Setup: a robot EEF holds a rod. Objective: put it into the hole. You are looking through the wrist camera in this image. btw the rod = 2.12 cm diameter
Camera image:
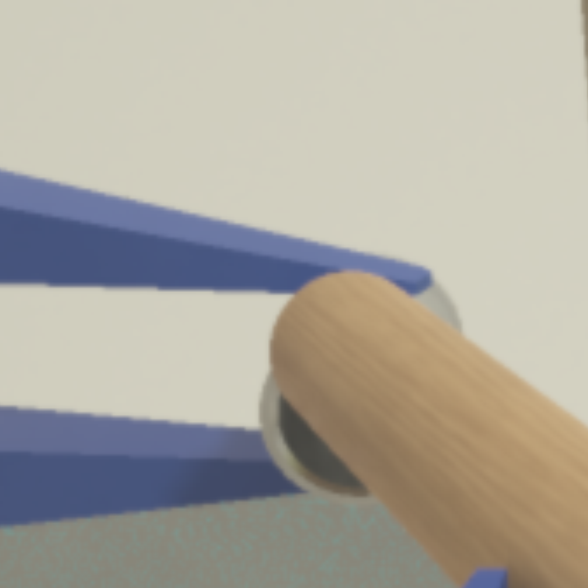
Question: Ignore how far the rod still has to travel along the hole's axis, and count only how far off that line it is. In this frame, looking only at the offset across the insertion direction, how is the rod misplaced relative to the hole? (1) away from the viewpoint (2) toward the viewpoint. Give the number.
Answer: 2

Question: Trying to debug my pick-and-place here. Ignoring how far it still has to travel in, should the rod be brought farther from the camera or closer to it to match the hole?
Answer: Farther

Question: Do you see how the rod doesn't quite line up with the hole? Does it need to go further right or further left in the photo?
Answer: It needs to go further right.

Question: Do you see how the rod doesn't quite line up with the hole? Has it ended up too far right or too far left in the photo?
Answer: It's ended up too far left.

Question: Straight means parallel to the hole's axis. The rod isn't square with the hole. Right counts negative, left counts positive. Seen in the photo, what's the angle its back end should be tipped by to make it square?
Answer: 22°

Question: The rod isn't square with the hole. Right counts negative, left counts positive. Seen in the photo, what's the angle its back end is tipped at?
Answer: -22°

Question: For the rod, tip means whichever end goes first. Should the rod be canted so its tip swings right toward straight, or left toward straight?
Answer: Right
